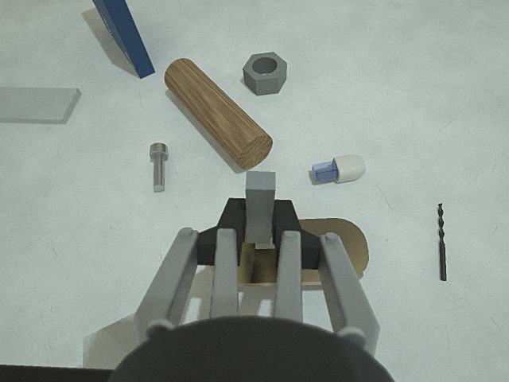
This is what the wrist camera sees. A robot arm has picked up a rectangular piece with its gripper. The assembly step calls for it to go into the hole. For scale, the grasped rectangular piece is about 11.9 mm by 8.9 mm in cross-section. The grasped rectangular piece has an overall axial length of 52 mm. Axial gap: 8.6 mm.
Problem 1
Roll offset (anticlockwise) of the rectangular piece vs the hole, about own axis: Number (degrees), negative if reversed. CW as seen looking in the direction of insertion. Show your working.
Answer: Across its bottom, its midline runs from [247, 235] to [269, 236]
Matched to the hole, that would run from [247, 235] to [269, 235]
So it's rolled about 2° clockwise
So: -2
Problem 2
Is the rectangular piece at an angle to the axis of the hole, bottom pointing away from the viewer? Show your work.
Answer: If it were straight, the rectangular piece would be seen about 22° from end-on
It's seen about 25° from end-on
Its back end leans 25 - 22 = 3° away from the viewer, so its bottom points toward the viewer
So: no
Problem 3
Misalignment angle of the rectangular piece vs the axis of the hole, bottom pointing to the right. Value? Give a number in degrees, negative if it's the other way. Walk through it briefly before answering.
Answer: Bottom at [258, 235]
50 mm back along its center line: [260, 183]
If it were straight, that would be at [250, 189]
The difference has a component of 11.0 px to the right
At about 2.46 px/mm, that's 11.0 / 2.46 = 4.5 mm
Its back end leans asin(4.5 / 50) = 5° that way, so its bottom points to the left
So: -5
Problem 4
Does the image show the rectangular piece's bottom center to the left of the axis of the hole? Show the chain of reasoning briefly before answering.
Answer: Bottom at [258, 235], hole at [265, 241]
Gap along the axis ≈ 8.6 mm
Pushed straight in, it lands at [259, 241]
Its miss has a component of 6.1 px to the left
Scale that way ≈ 1.78 px/mm
Offset = 6.1 / 1.78 = 3.4 mm
So: yes
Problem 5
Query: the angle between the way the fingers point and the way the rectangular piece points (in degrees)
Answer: 55
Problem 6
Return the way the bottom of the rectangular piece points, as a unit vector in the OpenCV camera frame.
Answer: [0.00, 0.54, 0.84]
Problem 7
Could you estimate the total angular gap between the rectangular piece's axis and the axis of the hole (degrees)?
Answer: 6
